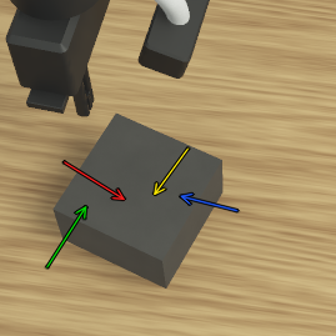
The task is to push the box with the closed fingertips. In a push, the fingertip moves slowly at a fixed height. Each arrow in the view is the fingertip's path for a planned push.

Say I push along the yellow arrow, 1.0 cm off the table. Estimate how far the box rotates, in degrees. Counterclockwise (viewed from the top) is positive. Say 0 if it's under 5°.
0

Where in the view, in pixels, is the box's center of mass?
(140, 200)

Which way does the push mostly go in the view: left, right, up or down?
down
